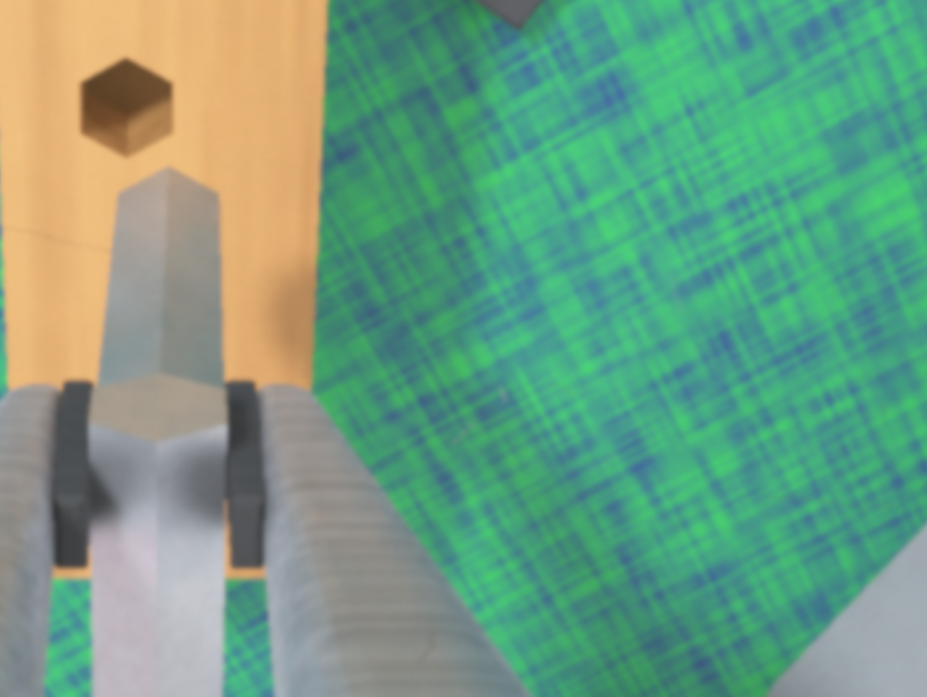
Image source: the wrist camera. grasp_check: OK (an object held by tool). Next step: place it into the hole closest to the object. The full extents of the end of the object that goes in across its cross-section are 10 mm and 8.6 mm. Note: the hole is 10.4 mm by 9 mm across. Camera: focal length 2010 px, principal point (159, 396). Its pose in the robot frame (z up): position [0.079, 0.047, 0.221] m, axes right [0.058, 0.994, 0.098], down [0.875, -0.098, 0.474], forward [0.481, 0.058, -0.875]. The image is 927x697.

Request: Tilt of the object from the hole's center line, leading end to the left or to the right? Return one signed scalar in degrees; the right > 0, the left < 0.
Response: 1
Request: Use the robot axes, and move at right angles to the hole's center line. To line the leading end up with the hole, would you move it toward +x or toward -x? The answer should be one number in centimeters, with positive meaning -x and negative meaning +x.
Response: 0.06
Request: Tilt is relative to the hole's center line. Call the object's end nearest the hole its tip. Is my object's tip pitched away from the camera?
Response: Yes.
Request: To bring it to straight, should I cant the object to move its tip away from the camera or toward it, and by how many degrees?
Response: Tip toward the camera, 2°
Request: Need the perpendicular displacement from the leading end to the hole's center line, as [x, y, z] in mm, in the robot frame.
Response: [-0.6, -3.9, -0.4]
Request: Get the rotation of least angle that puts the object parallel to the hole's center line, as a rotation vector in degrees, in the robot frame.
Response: [-1, 3, 0]
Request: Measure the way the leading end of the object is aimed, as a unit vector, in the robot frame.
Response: [0.05, 0.11, -0.99]
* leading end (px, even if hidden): (168, 218)
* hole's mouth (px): (126, 108)
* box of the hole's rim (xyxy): [79, 60, 173, 155]
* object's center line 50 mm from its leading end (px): (157, 502)
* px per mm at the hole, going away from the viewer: 9.8
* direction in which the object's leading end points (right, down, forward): [0.02, -0.44, 0.90]
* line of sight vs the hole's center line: 20°
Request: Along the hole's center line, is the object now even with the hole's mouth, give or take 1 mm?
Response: no
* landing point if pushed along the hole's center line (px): (167, 112)
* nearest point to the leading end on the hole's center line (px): (122, 214)
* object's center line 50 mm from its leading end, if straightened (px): (171, 532)
